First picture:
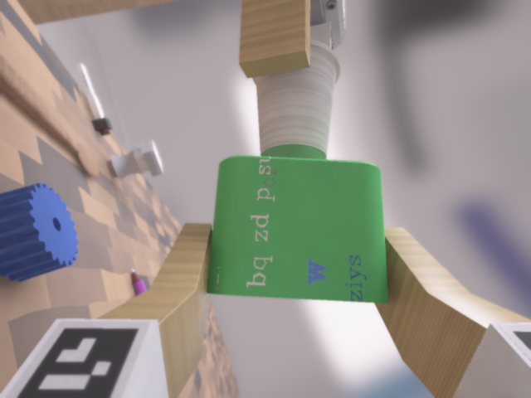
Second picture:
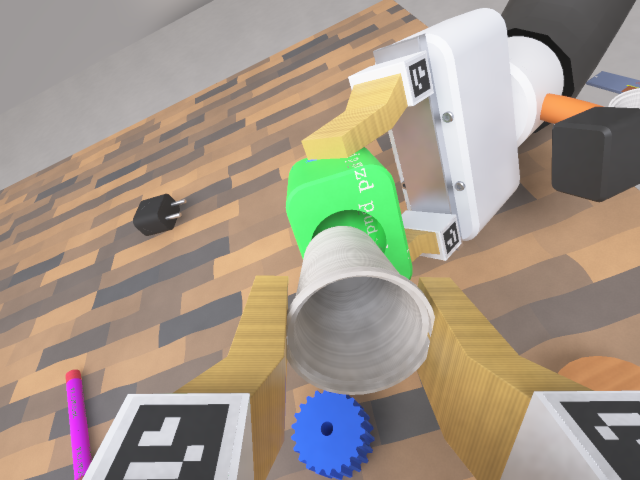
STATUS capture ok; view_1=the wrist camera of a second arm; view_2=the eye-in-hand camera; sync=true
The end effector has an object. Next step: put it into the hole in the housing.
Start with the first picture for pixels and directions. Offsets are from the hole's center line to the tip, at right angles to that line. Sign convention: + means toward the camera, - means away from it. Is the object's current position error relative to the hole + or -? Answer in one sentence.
The error is -.
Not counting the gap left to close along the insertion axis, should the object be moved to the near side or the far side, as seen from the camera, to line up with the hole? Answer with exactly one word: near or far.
near
